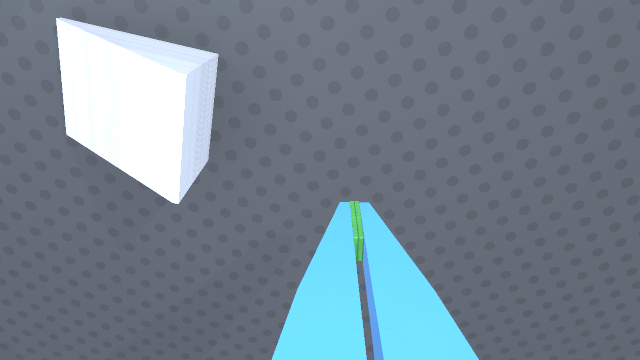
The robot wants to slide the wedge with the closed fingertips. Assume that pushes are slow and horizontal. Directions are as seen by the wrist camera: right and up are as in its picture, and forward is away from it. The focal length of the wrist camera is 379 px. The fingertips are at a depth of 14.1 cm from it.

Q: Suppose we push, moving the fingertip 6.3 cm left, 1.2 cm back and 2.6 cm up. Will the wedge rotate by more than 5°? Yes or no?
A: No

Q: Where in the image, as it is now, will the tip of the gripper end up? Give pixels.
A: (171, 136)

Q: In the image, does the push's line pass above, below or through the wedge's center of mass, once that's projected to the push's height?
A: Through it

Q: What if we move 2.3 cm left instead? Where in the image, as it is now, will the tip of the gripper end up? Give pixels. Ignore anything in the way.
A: (290, 211)

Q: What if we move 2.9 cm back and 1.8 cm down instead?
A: (362, 279)

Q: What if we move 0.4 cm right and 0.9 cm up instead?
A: (363, 188)
